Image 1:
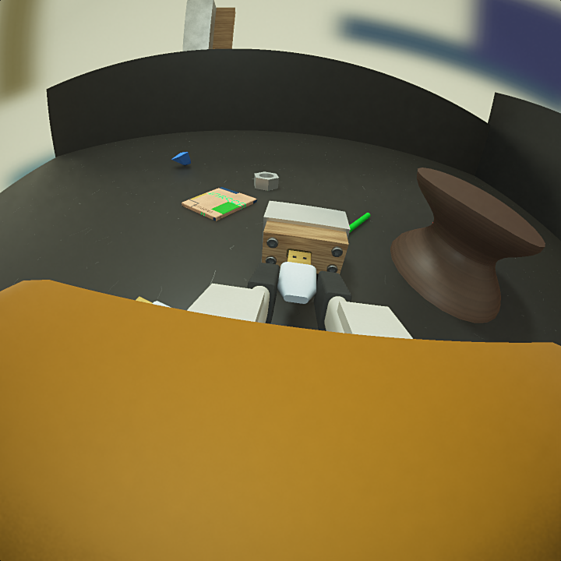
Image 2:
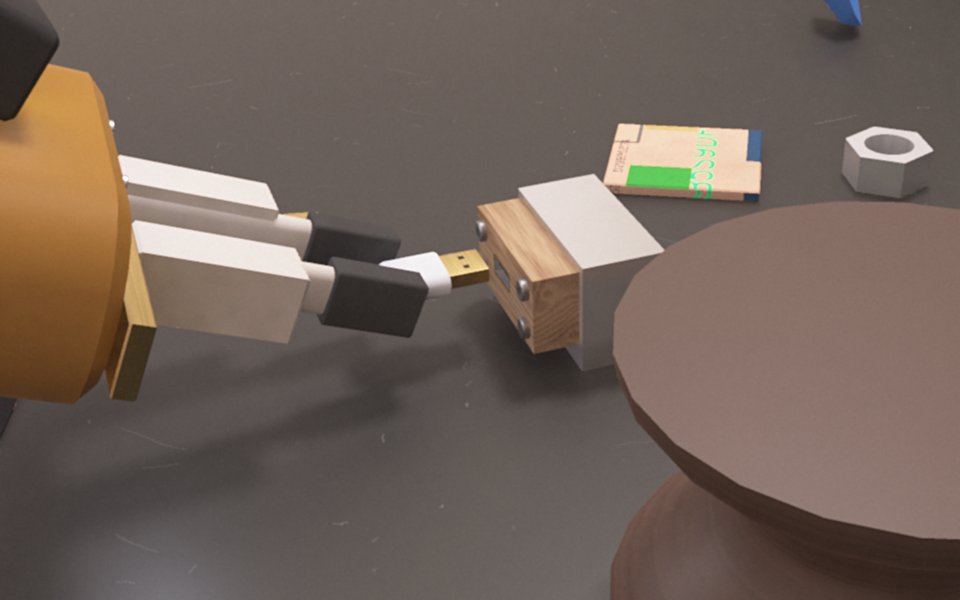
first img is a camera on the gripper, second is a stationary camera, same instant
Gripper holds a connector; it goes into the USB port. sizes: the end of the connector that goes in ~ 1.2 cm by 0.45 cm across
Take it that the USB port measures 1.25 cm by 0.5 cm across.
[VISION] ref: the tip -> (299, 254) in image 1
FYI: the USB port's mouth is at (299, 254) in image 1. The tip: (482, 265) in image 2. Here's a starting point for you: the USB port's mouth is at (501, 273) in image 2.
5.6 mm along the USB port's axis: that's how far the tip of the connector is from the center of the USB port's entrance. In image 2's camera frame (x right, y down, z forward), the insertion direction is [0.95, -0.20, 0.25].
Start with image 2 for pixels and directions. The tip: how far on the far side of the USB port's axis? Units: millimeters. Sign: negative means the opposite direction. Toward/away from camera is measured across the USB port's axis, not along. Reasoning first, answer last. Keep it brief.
Image 2: tip at (482, 265), USB port at (501, 273)
Image 1: tip at (299, 254), USB port at (299, 254)
Let g be the gap along the axis, d the offset away from image 2's camera, and s the offset downward in image 2
s ≈ -3.4 mm
In image 2 it looks 4.8 mm out along the axis: 0.96 g + 0.27 d = 4.8
In image 1 it looks 0.3 mm across the axis (right is positive): -0.89 d + 0.46 s = 0.3
Solving: g = 5.6 mm, d = -2.1 mm
So: -2.1

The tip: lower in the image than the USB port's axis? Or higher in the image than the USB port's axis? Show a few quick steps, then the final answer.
Tip at (482, 265), USB port at (501, 273)
Gap along the axis ≈ 5.6 mm
Pushed straight in, it lands at (501, 261)
Its miss has a component of 11.6 px toward the top of the picture
Scale that way ≈ 3.47 px/mm
Offset = 11.6 / 3.47 = 3.3 mm
So: higher

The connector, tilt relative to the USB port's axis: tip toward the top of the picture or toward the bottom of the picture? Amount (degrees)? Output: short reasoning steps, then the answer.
Tip at (482, 265)
10 mm back along its center line: (449, 271)
If it were straight, that would be at (449, 271)
The difference has a component of 0.1 px toward the top of the picture
At about 3.51 px/mm, that's 0.1 / 3.51 = 0.0 mm
Its back end leans asin(0.0 / 10) = 0° that way
So: 0 degrees
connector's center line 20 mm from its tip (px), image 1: (297, 279)
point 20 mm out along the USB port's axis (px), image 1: (297, 277)
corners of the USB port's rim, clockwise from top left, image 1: (288, 249), (310, 252), (309, 259), (287, 256)
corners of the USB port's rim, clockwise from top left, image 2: (494, 255), (508, 275), (509, 290), (495, 270)
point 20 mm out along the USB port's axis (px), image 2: (435, 286)
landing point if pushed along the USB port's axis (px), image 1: (299, 248)

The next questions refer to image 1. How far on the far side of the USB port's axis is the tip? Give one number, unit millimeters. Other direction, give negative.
-3.9
